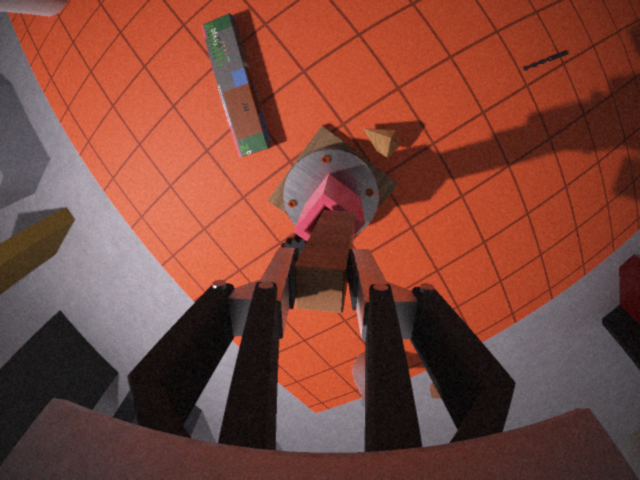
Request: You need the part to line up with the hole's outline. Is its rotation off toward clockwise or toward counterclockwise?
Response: It's off toward counterclockwise.
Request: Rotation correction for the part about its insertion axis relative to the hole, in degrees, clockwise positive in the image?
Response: +36
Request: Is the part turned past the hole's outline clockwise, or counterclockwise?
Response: counterclockwise
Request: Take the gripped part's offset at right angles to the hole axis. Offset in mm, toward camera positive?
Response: 4 mm
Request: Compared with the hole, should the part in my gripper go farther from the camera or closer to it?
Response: It should go farther from the camera.
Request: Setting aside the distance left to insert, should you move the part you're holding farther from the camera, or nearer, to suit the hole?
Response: Farther
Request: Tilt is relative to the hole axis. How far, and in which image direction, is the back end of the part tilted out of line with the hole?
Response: 4° to the left
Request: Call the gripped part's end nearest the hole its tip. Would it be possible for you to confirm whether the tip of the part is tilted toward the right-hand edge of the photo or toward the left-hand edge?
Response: It is tilted toward the right-hand edge.
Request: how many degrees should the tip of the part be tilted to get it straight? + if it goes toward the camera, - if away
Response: +3°
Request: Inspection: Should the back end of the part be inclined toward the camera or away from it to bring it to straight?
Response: The back end should be inclined 3° away from the camera.
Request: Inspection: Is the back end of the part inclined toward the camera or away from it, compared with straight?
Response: The back end is inclined 3° toward the camera.
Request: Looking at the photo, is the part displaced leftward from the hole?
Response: No
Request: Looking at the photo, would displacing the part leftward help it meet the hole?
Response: Yes
